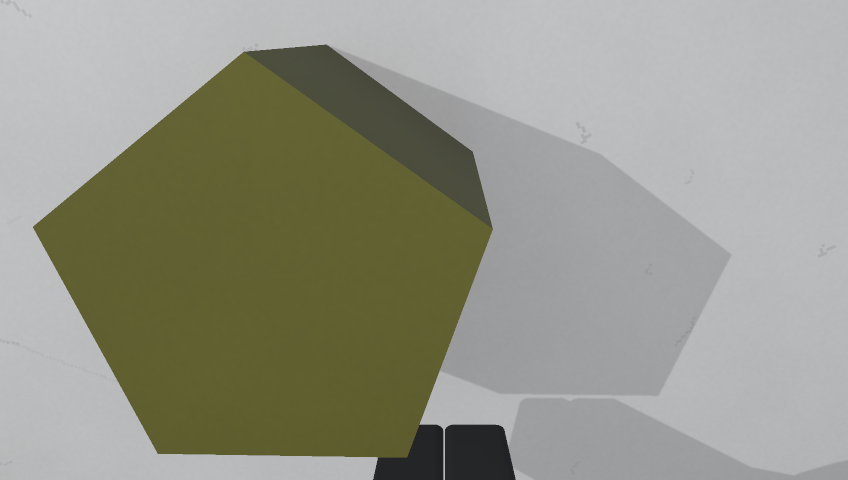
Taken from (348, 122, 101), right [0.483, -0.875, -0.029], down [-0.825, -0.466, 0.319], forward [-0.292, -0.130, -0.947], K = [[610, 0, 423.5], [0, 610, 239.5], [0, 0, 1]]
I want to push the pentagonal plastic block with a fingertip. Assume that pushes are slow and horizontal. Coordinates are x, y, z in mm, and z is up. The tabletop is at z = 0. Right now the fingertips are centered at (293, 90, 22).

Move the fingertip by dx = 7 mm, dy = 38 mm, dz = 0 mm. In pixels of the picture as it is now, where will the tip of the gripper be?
(239, 323)

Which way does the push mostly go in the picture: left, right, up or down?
left

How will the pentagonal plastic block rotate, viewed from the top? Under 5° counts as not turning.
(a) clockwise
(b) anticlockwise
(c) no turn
a
